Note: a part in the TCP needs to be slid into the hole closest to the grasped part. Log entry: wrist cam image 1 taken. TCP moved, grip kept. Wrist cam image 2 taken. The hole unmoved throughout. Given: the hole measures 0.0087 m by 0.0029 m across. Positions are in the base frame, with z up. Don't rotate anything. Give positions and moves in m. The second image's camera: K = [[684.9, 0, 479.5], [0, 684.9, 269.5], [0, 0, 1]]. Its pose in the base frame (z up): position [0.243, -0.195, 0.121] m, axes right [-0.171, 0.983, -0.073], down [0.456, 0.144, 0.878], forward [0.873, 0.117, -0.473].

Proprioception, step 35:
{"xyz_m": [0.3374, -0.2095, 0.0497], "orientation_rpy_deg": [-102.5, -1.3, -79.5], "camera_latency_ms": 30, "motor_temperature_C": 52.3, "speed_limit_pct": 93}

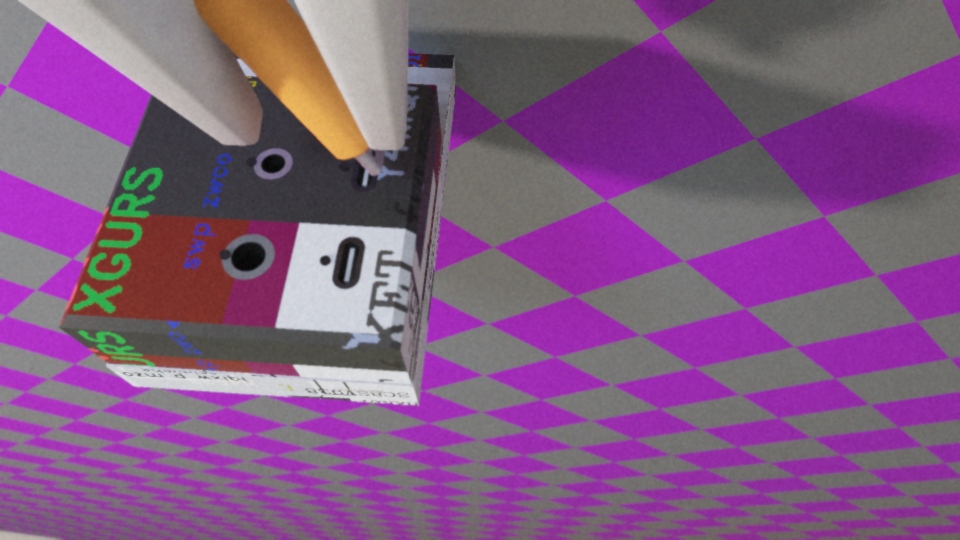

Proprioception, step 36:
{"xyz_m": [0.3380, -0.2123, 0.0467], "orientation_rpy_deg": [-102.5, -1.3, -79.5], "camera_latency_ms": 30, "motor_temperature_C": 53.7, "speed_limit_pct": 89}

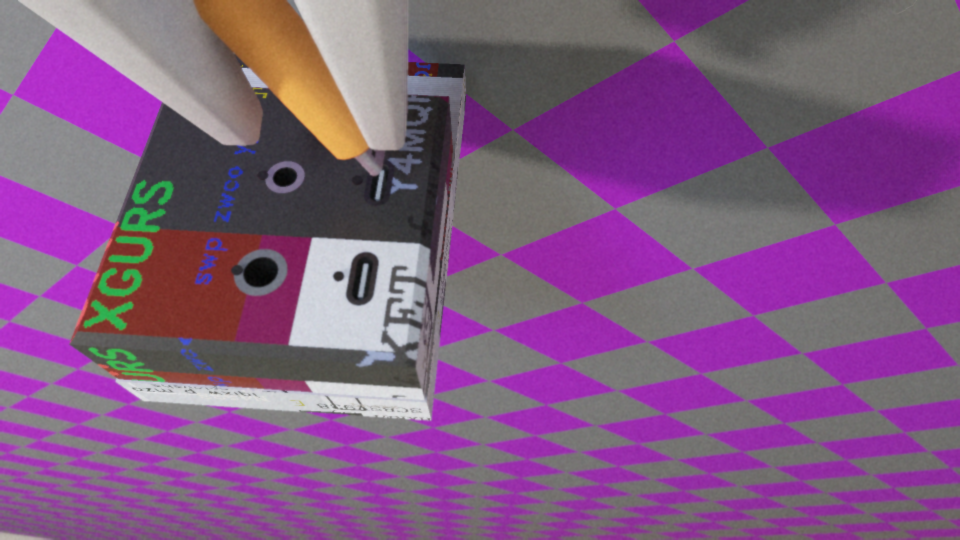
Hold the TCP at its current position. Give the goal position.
[0.3380, -0.2123, 0.0467]

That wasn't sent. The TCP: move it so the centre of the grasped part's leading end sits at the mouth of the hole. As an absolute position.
[0.3452, -0.2119, 0.0470]
